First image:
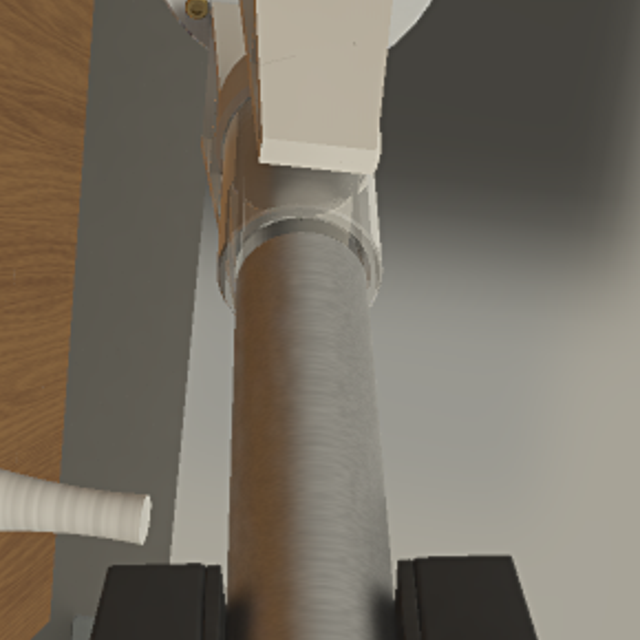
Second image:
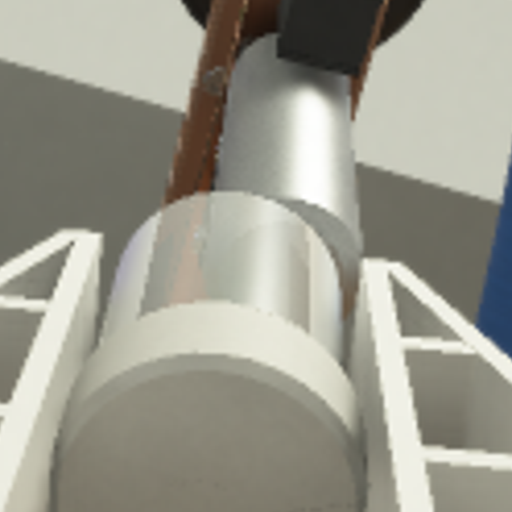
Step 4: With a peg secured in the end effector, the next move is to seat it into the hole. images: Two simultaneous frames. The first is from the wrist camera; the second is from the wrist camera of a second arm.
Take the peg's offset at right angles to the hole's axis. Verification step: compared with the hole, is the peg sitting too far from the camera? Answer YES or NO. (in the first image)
NO

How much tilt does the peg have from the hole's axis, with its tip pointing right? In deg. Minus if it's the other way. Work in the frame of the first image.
0
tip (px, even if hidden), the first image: (301, 278)
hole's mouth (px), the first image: (299, 276)
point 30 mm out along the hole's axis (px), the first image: (301, 423)
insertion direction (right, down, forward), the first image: [0.00, -0.75, 0.66]
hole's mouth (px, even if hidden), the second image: (226, 297)
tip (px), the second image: (282, 279)
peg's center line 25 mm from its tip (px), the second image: (285, 201)
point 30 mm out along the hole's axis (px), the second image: (235, 202)
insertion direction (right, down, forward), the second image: [-0.08, 0.38, -0.92]
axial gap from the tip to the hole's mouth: 8.3 mm
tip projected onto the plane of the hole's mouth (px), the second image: (281, 308)
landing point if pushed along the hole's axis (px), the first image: (300, 242)
